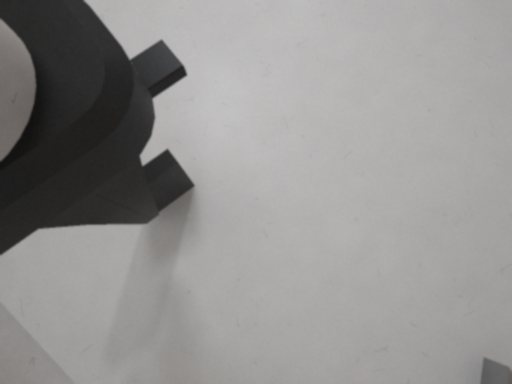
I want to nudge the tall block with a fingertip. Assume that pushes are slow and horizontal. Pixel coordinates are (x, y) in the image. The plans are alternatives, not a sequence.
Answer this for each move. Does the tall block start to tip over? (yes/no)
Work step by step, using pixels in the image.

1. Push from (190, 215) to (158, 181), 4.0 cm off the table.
Center of mass: (161, 184)
The push is 4.0 cm up, and the edge of the base is 0.7 cm past the center of mass.
Tipping takes table friction over about 0.2, and most tables have more.
Answer: yes

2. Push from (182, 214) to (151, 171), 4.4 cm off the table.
Center of mass: (161, 184)
The push is 4.4 cm up, and the edge of the base is 0.7 cm past the center of mass.
Tipping takes table friction over about 0.2, and most tables have more.
Answer: yes
